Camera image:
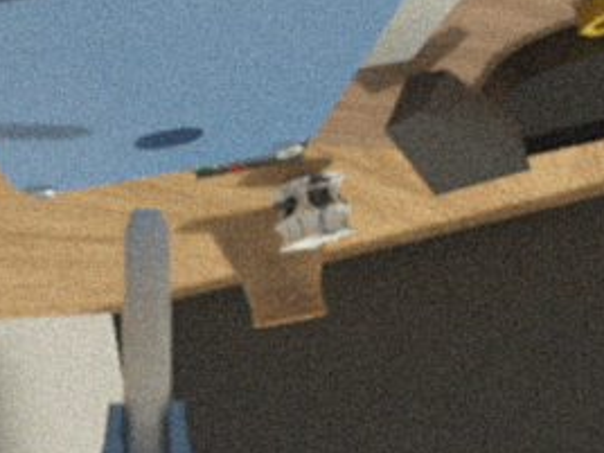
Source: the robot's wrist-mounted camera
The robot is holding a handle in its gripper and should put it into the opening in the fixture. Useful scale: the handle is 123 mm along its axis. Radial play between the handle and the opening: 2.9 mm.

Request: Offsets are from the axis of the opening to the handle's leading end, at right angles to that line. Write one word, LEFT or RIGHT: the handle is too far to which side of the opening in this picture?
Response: LEFT
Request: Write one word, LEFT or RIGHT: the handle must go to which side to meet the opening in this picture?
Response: RIGHT
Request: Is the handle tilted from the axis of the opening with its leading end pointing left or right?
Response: right
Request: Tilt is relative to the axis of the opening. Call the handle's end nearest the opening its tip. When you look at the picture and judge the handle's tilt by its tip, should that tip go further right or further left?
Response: The tip should go further left.
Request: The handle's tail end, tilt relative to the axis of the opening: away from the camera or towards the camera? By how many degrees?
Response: away, 3°
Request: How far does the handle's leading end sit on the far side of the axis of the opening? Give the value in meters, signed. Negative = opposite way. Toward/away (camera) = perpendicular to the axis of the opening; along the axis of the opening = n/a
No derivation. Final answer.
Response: -0.0044
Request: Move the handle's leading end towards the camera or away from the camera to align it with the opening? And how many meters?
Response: away, 0.0044 m
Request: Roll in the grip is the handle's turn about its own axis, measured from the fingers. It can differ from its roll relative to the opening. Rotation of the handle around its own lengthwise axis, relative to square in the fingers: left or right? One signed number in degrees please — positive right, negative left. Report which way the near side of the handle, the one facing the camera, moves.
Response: 0
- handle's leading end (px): (146, 210)
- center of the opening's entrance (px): (168, 139)
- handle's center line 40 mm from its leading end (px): (146, 412)
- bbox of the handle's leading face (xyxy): [132, 208, 160, 211]
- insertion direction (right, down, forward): [-0.18, -0.98, 0.12]
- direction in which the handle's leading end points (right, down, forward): [0.00, -1.00, 0.07]
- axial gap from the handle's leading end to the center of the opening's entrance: 0.0150 m
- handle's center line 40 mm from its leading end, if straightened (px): (183, 409)
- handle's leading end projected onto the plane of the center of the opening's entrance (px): (133, 138)
